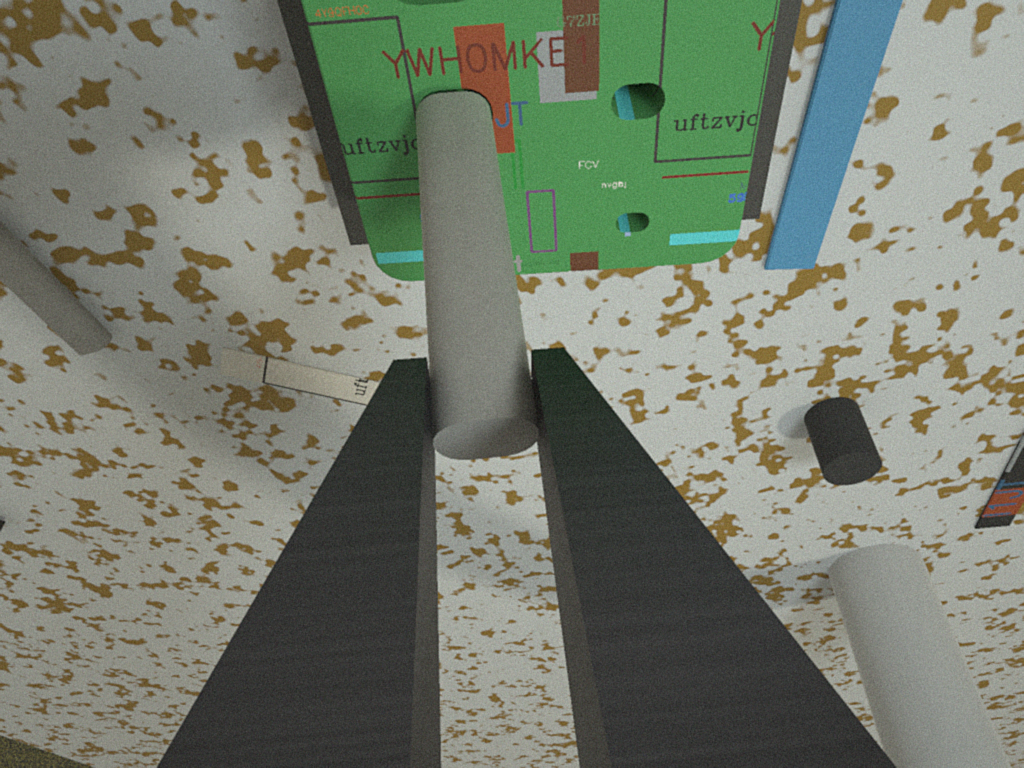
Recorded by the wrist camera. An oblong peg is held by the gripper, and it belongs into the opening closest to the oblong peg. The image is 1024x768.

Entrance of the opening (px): (455, 115)
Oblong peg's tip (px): (453, 115)
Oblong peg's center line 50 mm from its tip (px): (471, 296)
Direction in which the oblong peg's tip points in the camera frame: [-0.11, -0.81, 0.58]
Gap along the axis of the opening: 0.24 cm
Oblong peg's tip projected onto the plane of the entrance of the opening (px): (454, 109)
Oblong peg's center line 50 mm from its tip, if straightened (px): (436, 270)

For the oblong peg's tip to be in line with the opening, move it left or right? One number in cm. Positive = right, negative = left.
0.03

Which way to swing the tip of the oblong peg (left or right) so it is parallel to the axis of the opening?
Right

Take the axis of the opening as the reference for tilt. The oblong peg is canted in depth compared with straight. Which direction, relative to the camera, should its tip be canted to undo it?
Away from the camera

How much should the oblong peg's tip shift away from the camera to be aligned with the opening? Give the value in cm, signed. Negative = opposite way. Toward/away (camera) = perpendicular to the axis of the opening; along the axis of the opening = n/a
0.11

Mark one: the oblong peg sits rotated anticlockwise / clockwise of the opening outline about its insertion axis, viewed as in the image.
clockwise
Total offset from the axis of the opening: 0.11 cm
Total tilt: 9°
